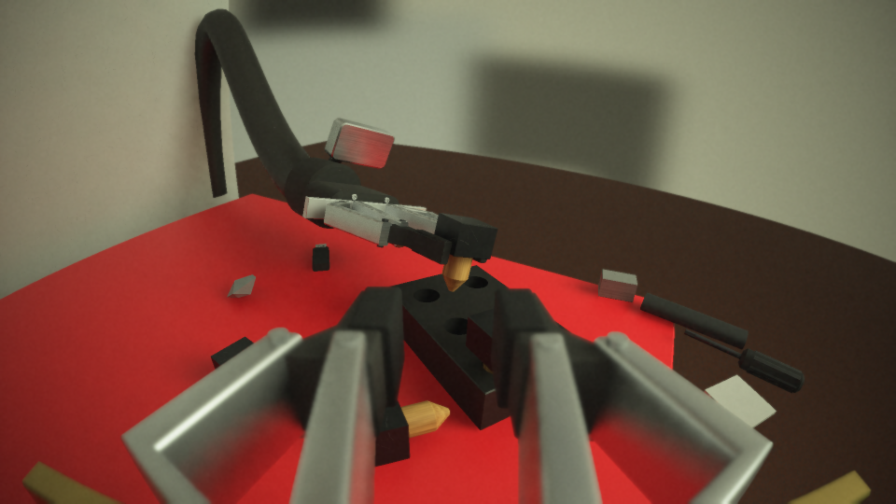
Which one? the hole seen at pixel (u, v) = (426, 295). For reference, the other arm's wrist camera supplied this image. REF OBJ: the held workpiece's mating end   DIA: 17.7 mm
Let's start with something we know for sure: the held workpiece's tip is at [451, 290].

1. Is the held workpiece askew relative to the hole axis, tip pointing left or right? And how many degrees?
10.6° left
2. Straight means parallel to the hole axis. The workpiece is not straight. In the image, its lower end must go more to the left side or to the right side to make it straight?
right
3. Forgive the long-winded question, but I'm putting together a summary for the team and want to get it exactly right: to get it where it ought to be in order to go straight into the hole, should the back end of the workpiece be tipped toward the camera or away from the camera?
Toward
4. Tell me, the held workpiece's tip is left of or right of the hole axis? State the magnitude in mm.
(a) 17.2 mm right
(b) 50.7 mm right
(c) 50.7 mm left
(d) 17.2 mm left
a
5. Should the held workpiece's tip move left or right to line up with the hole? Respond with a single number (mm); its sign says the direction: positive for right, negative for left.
-17.2
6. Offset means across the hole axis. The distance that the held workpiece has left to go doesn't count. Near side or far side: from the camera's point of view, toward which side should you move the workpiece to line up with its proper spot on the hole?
Far side
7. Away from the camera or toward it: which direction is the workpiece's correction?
Away from the camera.
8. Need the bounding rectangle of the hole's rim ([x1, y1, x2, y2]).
[413, 288, 439, 302]
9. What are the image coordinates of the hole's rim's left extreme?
[413, 294]
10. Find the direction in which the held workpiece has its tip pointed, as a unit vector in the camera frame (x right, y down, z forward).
[-0.22, 0.95, 0.22]
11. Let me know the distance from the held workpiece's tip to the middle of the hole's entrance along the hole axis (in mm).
15.5
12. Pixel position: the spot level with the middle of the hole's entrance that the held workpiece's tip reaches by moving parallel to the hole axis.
[450, 309]
